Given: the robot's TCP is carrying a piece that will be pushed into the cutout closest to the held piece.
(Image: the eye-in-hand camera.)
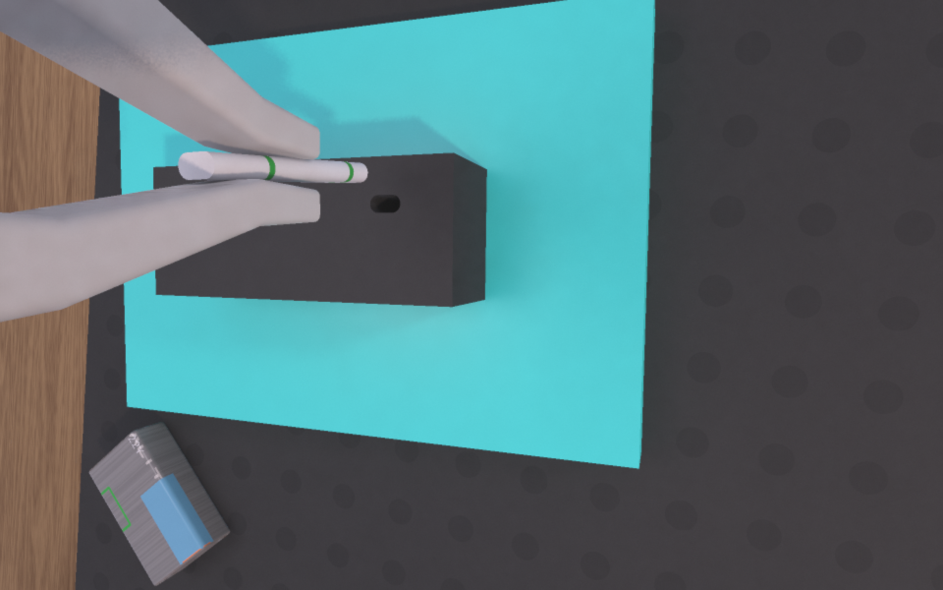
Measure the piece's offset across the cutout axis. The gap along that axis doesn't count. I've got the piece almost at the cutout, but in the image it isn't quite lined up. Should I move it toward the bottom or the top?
bottom

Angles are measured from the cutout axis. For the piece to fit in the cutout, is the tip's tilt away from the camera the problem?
No

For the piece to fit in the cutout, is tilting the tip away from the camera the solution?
Yes

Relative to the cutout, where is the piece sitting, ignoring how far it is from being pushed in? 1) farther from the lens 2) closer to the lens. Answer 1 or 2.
1

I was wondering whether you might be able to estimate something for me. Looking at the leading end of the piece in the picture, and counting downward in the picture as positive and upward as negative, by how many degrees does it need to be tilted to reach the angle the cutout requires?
+7.3°

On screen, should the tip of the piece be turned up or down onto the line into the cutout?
down
